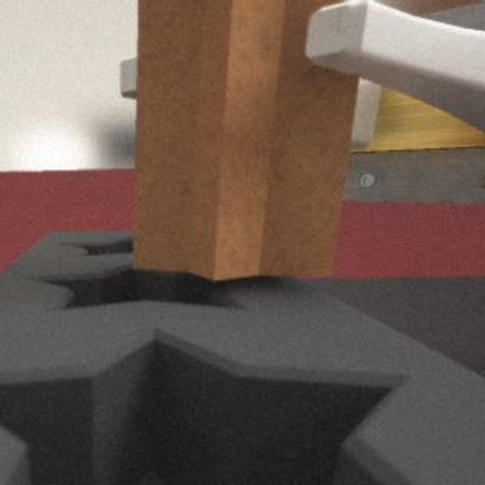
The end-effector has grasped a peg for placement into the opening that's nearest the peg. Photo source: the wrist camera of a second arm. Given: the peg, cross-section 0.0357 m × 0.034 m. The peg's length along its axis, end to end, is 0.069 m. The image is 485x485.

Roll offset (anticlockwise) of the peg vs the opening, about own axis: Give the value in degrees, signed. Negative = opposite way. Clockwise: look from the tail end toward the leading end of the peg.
15
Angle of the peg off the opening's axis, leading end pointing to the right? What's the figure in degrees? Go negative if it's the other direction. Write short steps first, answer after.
Leading end at (229, 268)
30 mm back along its center line: (243, 95)
If it were straight, that would be at (244, 93)
The difference has a component of 0.1 px to the right
At about 5.94 px/mm, that's 0.1 / 5.94 = 0.0 mm
Its tail end leans asin(0.0 / 30) = 0° that way
Final answer: 0
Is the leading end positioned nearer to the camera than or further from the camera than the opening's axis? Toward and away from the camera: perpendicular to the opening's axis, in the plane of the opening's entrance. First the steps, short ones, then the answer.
Leading end at (229, 268), opening at (140, 283)
Gap along the axis ≈ 2.0 mm
Pushed straight in, it lands at (228, 278)
Its miss has a component of 6.3 px further from the camera
Scale that way ≈ 1.01 px/mm
Offset = 6.3 / 1.01 = 6.2 mm
Final answer: further
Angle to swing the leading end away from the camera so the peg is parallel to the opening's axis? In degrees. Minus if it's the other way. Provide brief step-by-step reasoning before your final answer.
Leading end at (229, 268)
30 mm back along its center line: (243, 95)
If it were straight, that would be at (244, 93)
The difference has a component of 2.0 px further from the camera
At about 1.05 px/mm, that's 2.0 / 1.05 = 1.9 mm
Its tail end leans asin(1.9 / 30) = 4° that way, so its leading end points nearer to the camera
Final answer: 4
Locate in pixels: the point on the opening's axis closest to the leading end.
(141, 272)
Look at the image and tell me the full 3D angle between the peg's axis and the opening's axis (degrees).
4°
